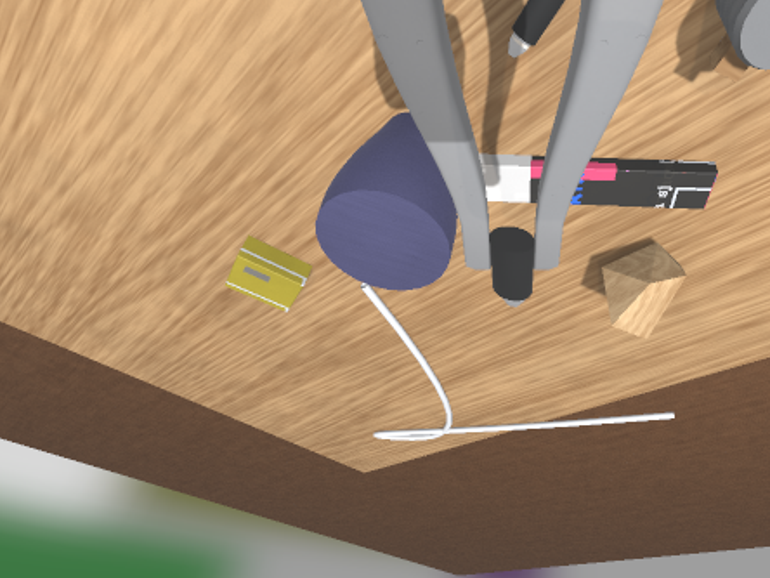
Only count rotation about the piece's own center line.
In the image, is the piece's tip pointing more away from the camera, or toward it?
away

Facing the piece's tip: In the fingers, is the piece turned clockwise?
no
